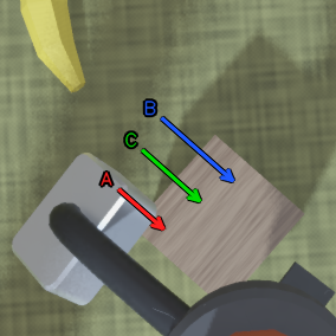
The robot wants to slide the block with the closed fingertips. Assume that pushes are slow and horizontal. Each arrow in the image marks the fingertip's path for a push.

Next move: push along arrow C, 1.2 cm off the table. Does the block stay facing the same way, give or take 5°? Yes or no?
Yes
